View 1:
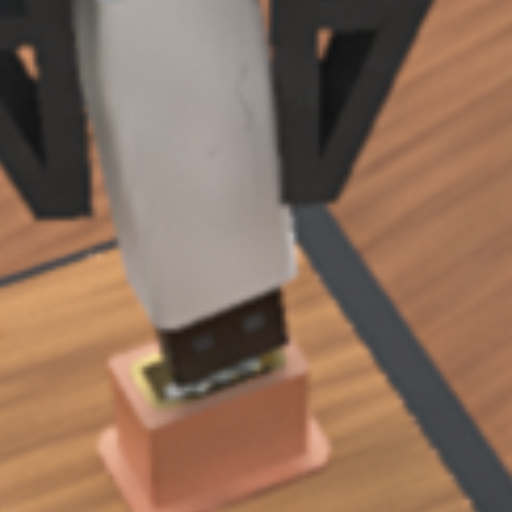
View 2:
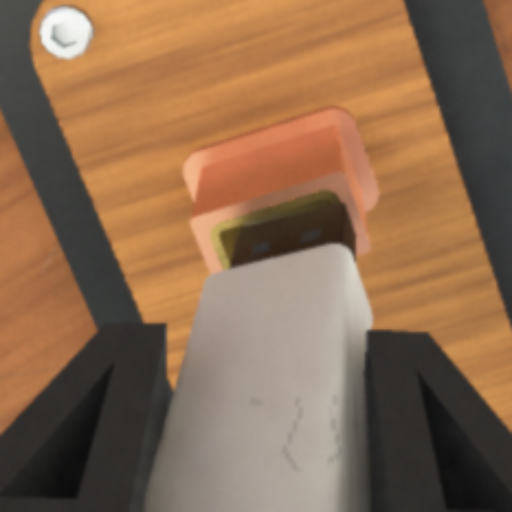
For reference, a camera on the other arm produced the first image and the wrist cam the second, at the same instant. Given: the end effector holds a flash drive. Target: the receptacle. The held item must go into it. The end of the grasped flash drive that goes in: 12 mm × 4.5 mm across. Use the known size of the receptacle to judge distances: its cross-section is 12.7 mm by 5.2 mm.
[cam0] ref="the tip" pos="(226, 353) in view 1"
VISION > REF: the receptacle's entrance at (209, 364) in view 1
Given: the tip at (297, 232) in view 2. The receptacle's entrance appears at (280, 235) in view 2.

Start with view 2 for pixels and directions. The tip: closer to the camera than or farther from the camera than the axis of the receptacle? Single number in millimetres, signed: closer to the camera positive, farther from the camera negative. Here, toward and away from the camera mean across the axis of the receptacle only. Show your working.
View 2: tip at (297, 232), receptacle at (280, 235)
View 1: tip at (226, 353), receptacle at (209, 364)
Let g be the gap along the axis, d the offset away from view 2's camera, and s the offset to the right in view 2
s ≈ 1.8 mm
In view 2 it looks -0.3 mm out along the axis: 0.47 g + 0.88 d - 0.01 s = -0.3
In view 1 it looks 1.1 mm out along the axis: 0.65 g - 0.76 d + 0.05 s = 1.1
Solving: g = 0.7 mm, d = -0.7 mm
Answer: +0.7
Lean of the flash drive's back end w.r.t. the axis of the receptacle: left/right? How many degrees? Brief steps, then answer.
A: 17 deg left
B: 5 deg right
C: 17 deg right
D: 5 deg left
Tip at (297, 232)
30 mm back along its center line: (269, 426)
If it were straight, that would be at (301, 415)
The difference has a component of 32.0 px left
At about 12.67 px/mm, that's 32.0 / 12.67 = 2.5 mm
Its back end leans asin(2.5 / 30) = 5° that way, so its tip points right
Answer: D
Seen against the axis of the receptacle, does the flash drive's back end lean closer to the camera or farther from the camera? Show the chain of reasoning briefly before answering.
If it were straight, the flash drive would be seen about 28° from end-on
It's seen about 30° from end-on
Its back end leans 30 - 28 = 2° farther from the camera, so its tip points closer to the camera
Answer: Farther
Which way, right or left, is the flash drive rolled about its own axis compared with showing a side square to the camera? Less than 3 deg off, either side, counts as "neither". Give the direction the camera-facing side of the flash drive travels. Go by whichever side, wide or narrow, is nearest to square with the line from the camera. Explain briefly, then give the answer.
Across its tip, its midline runs from (244, 245) to (351, 218)
Square to the camera, that would run from (241, 223) to (353, 240)
So it's rolled about 25° left
Answer: Left
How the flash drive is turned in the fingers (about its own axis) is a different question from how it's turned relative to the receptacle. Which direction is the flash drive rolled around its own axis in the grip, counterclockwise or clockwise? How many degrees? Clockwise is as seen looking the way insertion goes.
20 deg counterclockwise
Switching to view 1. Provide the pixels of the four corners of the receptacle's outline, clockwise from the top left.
(138, 368), (256, 325), (279, 361), (160, 404)
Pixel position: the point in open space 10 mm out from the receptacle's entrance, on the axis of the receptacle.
(205, 296)
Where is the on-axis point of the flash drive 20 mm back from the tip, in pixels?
(201, 218)
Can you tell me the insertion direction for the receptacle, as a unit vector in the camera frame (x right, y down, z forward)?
[-0.02, 0.60, 0.80]
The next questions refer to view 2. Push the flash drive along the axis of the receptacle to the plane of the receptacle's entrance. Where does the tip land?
(297, 229)
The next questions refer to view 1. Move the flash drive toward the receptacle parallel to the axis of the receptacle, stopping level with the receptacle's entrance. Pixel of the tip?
(226, 357)
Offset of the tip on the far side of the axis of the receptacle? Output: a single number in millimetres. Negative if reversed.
+0.8
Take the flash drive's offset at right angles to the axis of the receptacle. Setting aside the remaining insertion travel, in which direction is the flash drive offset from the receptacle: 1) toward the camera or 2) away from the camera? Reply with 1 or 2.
2
